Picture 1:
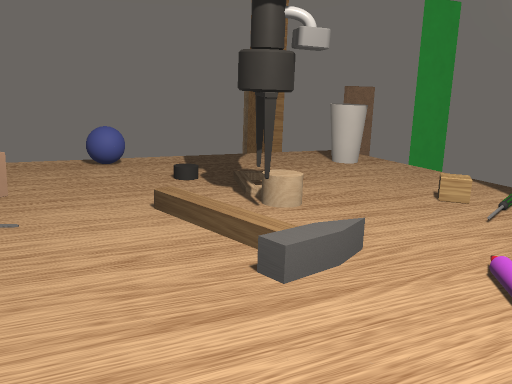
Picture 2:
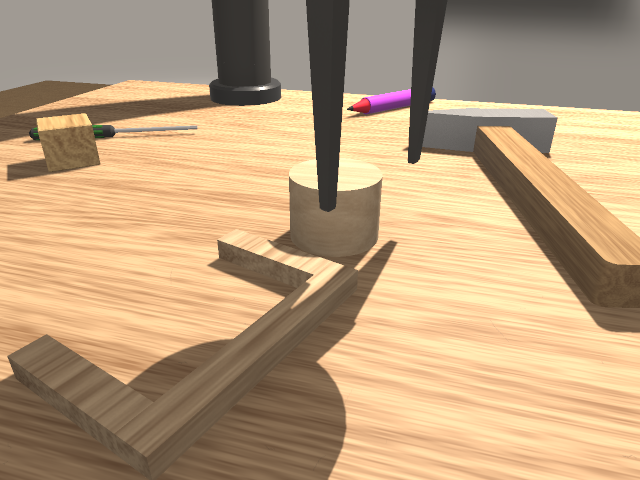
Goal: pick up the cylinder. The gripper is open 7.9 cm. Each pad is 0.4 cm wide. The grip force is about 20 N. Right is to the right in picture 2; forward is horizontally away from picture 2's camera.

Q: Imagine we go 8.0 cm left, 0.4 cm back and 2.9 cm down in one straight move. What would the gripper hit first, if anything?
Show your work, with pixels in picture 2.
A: Path of the gripper's tip: (375, 183) to (228, 234)
Height above the table: 4.0 cm to 1.1 cm
After 2.4 cm, a finger hits the cylinder at (369, 163).
Answer: The cylinder
